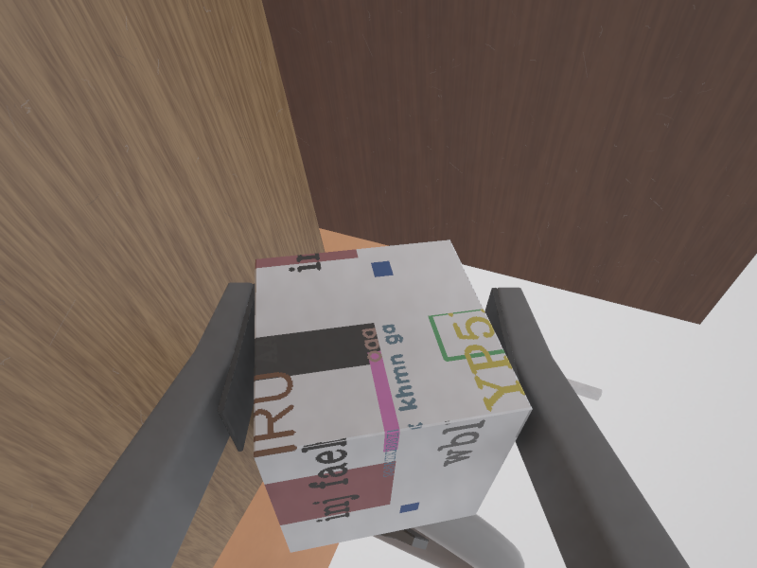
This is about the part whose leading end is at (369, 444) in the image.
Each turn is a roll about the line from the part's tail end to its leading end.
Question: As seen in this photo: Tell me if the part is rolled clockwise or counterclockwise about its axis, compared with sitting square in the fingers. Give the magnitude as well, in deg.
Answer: counterclockwise, 11°
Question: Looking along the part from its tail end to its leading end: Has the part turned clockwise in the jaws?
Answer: no
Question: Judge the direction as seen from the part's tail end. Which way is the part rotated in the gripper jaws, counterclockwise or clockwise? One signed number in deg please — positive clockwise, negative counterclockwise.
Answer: -11
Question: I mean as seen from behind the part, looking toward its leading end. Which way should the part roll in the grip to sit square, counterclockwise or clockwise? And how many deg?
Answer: clockwise, 11°
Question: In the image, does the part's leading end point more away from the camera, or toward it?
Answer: away
